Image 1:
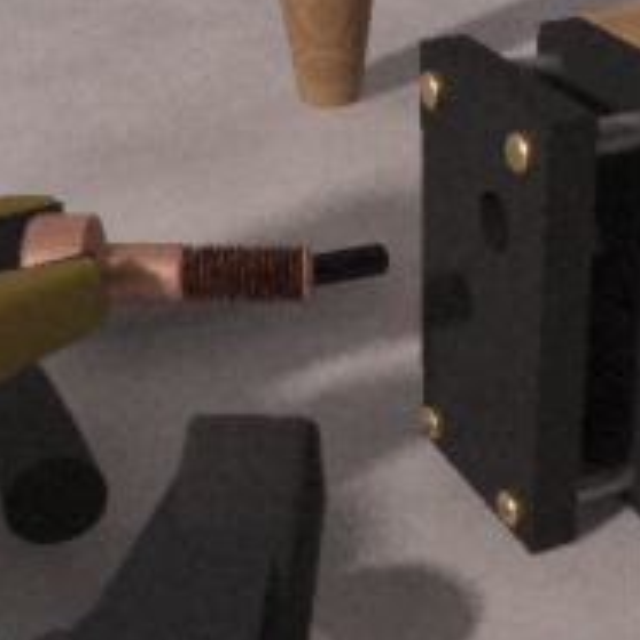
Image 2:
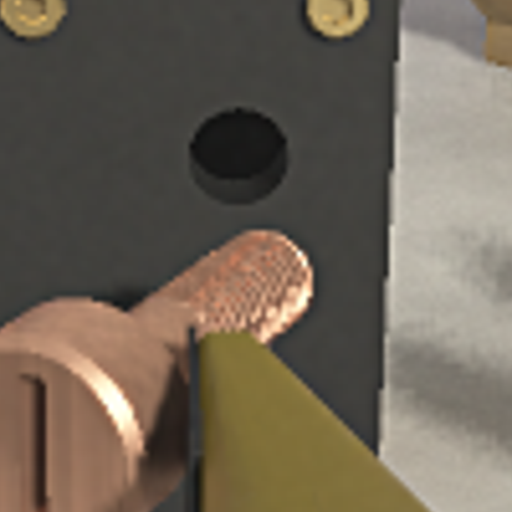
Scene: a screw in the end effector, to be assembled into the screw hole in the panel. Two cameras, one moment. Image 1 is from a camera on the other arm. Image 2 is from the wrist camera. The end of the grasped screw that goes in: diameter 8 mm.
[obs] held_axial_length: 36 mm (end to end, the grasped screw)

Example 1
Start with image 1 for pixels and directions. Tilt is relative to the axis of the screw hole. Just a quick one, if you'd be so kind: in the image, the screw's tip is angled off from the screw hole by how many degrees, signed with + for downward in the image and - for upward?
+12°
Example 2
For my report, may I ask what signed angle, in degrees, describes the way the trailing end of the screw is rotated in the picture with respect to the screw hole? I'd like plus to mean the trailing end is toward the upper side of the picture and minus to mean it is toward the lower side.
+12°
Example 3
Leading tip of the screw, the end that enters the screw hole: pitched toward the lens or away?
Toward the lens
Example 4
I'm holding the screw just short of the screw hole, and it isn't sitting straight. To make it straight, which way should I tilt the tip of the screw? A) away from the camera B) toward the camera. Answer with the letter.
A
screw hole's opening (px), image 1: (494, 222)
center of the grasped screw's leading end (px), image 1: (309, 274)
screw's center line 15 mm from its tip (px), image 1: (194, 273)
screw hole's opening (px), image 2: (238, 157)
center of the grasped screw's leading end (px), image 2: (267, 277)
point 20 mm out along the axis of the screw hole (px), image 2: (248, 230)
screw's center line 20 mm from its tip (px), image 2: (147, 367)
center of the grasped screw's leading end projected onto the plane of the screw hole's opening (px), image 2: (251, 170)
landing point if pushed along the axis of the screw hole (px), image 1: (497, 233)
